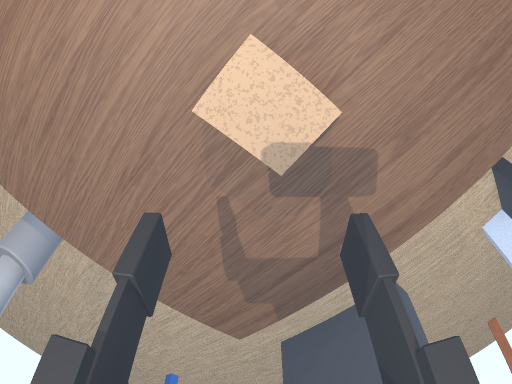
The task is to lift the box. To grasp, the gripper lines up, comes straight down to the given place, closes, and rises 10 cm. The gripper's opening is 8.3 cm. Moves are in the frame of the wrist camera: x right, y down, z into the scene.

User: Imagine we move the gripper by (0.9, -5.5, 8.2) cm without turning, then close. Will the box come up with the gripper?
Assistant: No
